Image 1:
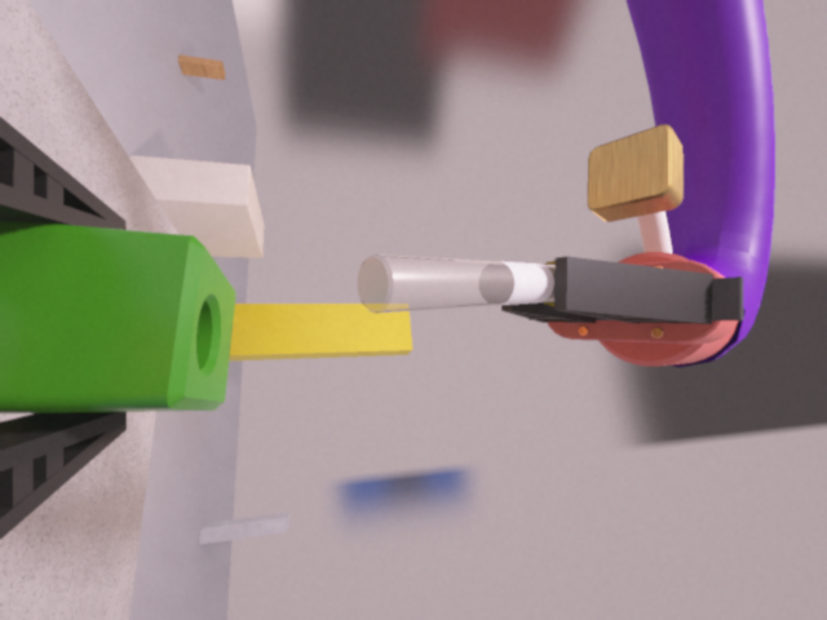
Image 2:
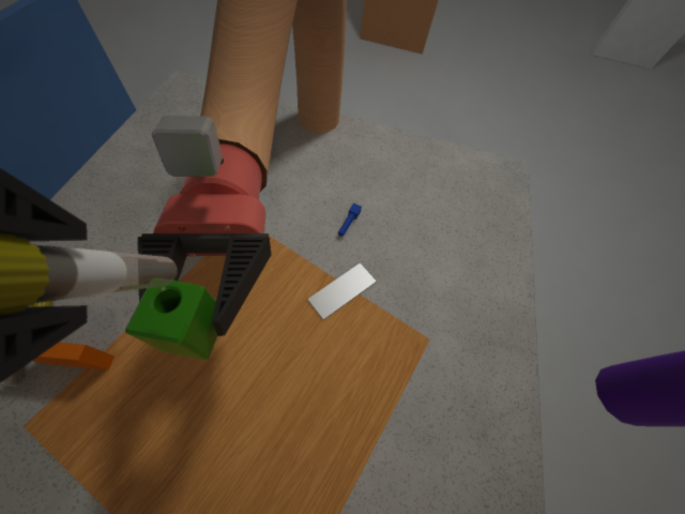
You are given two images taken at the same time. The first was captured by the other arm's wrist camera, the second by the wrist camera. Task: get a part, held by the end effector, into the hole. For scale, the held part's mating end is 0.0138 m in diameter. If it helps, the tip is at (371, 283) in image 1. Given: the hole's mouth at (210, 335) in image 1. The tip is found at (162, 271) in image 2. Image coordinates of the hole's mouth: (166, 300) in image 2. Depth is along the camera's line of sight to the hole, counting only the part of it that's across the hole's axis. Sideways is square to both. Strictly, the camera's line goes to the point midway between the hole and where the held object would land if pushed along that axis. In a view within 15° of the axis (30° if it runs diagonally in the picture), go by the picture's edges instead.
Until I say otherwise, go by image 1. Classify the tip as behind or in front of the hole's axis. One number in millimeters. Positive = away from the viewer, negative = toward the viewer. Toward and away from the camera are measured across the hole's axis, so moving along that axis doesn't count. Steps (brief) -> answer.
Image 1: tip at (371, 283), hole at (210, 335)
Image 2: tip at (162, 271), hole at (166, 300)
Let g be the gap along the axis, d the offset away from image 1's camera, and s the offset downward in image 1
s ≈ -13.0 mm
In image 1 it looks 32.6 mm out along the axis: 0.97 g + 0.25 d + 0.02 s = 32.6
In image 2 it looks -8.6 mm across the axis (down is positive): 0.75 d + 0.66 s = -8.6
Solving: g = 33.9 mm, d = 0.0 mm
=> 0.0

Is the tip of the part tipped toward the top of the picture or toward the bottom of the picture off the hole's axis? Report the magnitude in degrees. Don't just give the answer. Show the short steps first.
Tip at (371, 283)
50 mm back along its center line: (499, 283)
If it were straight, that would be at (559, 295)
The difference has a component of 14.9 px toward the top of the picture
At about 3.4 px/mm, that's 14.9 / 3.4 = 4.4 mm
Its tail end leans asin(4.4 / 50) = 5° that way, so its tip points toward the bottom of the picture
=> 5° down

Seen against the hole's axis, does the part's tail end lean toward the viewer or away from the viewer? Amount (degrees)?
28° away
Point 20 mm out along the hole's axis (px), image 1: (307, 337)
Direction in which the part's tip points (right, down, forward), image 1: [-0.75, 0.06, -0.66]
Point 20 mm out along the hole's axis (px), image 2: (148, 285)
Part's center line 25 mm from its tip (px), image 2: (137, 271)
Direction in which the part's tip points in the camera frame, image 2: [-0.17, 0.02, 0.99]
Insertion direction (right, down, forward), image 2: [-0.04, 0.49, 0.87]
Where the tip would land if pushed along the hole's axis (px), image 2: (189, 298)
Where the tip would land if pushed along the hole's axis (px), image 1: (212, 274)
